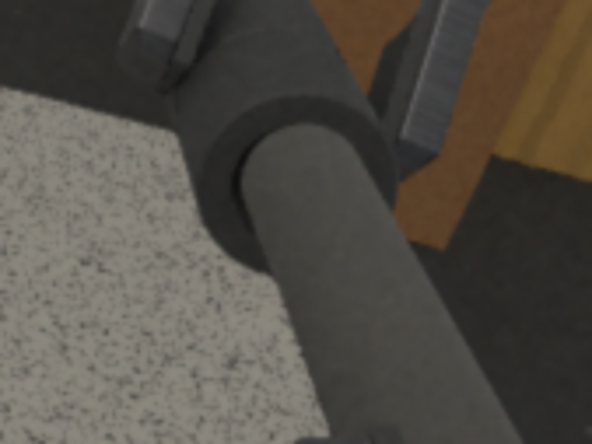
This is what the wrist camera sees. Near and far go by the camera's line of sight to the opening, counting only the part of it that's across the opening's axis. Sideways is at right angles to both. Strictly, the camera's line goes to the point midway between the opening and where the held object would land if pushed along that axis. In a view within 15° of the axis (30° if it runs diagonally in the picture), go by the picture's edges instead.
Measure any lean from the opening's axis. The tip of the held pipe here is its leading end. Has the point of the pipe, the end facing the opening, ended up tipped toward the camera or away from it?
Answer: Away from it

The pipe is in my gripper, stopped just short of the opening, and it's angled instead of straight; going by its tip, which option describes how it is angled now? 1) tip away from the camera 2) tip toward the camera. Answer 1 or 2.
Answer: 1

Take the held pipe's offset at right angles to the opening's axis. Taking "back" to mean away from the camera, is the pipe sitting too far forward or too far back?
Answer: too far forward

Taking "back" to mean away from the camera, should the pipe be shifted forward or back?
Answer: back
